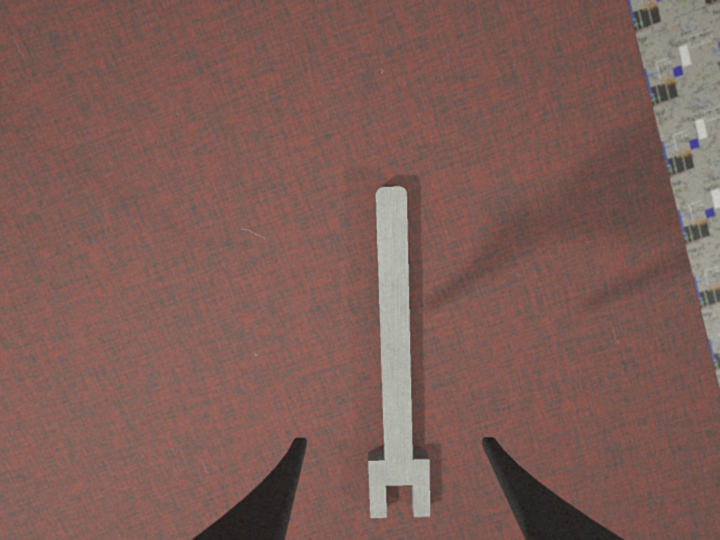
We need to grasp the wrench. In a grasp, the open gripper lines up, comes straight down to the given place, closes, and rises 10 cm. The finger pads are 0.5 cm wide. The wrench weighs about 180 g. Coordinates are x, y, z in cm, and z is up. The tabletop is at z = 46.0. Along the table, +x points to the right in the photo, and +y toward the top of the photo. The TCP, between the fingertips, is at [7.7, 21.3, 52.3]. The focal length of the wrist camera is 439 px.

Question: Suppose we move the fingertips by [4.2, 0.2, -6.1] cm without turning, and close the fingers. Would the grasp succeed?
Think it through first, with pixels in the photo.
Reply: Open fingertips: [403, 375] and [532, 374]
Their height above the table: 0.3 cm
Way in: a finger hits the wrench at [404, 381].
Answer: No

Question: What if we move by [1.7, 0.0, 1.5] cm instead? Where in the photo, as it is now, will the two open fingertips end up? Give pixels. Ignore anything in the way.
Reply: [350, 467] and [543, 467]

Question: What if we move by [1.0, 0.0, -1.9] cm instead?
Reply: [336, 417] and [493, 416]

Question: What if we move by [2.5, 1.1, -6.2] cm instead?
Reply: [371, 356] and [500, 356]

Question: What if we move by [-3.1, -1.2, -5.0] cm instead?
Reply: [257, 408] and [390, 407]

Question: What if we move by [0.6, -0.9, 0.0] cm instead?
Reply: [323, 464] and [496, 464]

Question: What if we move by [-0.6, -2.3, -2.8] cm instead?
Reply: [302, 456] and [449, 456]
